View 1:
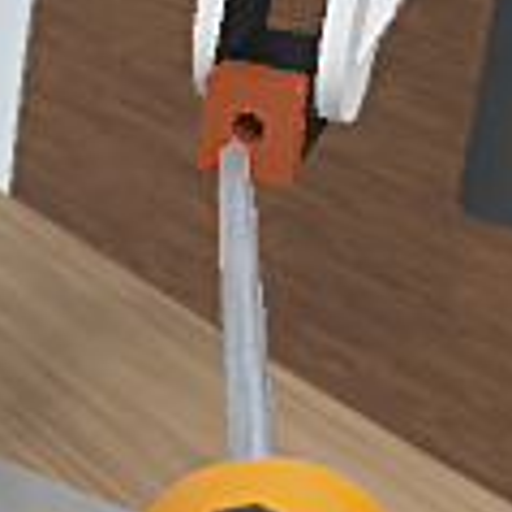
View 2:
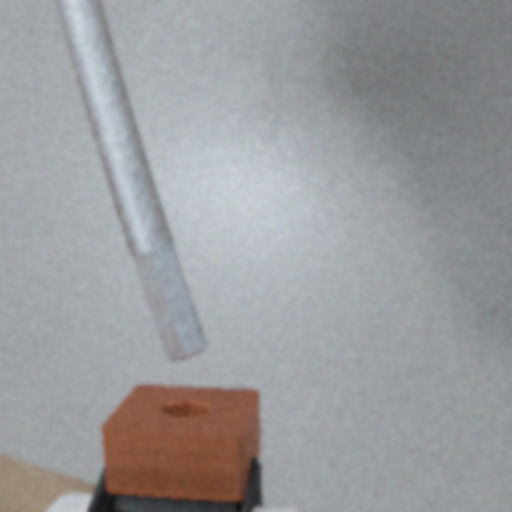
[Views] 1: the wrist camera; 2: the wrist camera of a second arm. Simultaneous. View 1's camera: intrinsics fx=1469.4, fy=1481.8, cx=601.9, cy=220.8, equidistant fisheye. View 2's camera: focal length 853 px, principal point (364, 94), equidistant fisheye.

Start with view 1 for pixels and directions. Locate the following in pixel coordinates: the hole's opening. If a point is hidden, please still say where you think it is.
(247, 129)
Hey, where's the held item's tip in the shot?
(234, 156)
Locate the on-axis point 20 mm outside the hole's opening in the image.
(198, 188)
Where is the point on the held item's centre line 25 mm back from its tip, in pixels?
(239, 249)
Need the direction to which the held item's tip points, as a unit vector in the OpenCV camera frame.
[-0.25, -0.43, 0.87]
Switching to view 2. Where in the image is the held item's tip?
(188, 354)
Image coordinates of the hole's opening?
(184, 408)
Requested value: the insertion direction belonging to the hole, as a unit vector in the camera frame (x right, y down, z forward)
[0.00, 1.00, -0.03]
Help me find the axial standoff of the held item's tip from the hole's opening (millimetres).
4.6
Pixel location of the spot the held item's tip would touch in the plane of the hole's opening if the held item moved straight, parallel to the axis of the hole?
(190, 401)
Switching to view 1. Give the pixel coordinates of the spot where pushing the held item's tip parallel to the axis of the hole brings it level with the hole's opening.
(244, 143)
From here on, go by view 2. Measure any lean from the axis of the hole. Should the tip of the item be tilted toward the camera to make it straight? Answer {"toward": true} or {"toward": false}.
{"toward": false}
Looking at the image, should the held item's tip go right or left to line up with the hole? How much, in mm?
0.6 mm left
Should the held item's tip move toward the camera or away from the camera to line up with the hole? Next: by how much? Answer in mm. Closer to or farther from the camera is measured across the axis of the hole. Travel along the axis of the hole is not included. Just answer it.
1.8 mm toward
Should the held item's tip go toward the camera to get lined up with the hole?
yes
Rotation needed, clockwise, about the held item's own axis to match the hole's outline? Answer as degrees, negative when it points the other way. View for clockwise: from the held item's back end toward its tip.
7
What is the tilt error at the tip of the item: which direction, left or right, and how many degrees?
Right, 17°
